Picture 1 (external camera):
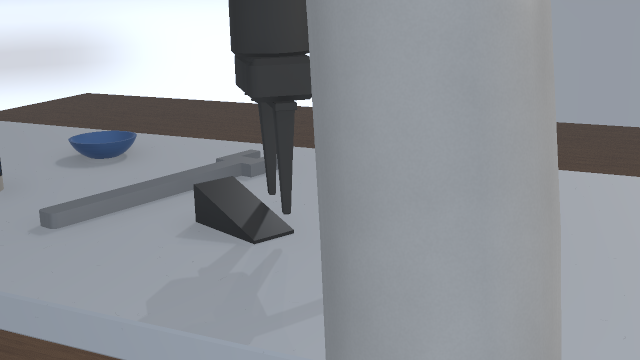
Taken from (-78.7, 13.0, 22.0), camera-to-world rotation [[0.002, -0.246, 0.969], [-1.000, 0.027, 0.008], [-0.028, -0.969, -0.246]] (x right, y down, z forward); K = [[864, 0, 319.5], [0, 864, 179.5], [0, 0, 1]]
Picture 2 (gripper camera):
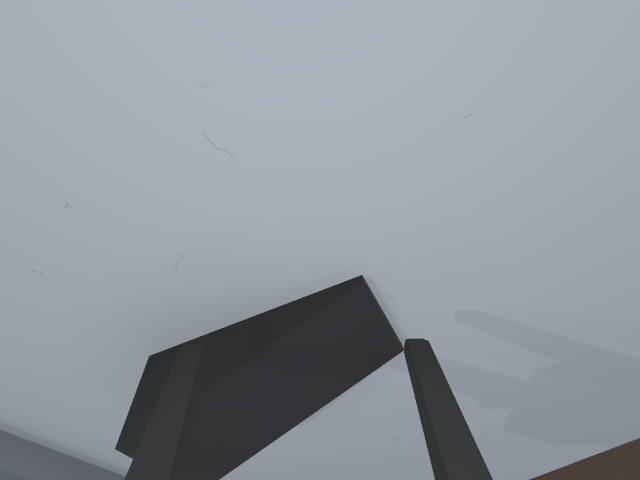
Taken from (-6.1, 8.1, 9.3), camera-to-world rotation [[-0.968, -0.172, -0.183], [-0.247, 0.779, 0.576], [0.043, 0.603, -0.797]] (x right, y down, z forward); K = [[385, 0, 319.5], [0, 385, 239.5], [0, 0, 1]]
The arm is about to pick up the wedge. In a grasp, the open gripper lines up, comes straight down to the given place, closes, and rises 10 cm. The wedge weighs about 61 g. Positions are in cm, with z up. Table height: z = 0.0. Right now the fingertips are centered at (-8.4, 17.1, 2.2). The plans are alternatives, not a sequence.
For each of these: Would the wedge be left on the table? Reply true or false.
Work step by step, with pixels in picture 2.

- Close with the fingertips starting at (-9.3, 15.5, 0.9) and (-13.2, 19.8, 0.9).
Open fingertips: (348, 281) and (413, 378)
Their height above the table: 0.9 cm
Way in: clear.
Between the pads: nothing. They close 0.4 cm short of it.
Answer: true

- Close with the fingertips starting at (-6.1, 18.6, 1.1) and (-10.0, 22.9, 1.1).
Open fingertips: (229, 339) and (313, 417)
Their height above the table: 1.1 cm
Way in: clear.
The fingers overlap it by 1.0 cm from their tips.
Width at the pads: 4.0 cm
Once gripped, the pads press on it head-on.
Weight: about 61 g
Center of mass: (245, 386), 1.0 cm horizontally from the middle of where it's gripped
The pads can hold that.
Answer: false

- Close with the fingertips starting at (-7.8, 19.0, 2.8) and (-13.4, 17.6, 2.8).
Open fingertips: (274, 398) and (461, 392)
Their height above the table: 2.8 cm
Way in: clear.
Between the pads: nothing. They close 1.1 cm short of it.
Answer: true

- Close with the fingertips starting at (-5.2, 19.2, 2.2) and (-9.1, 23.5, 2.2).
Open fingertips: (190, 375) and (287, 450)
Their height above the table: 2.2 cm
Way in: clear.
The fingers overlap it by 0.3 cm from their tips.
Width at the pads: 4.0 cm
Once gripped, the pads press on it head-on.
Weight: about 61 g
Center of mass: (245, 386), 0.1 cm horizontally from the middle of where it's gripped
The pads can hold that.
Answer: false
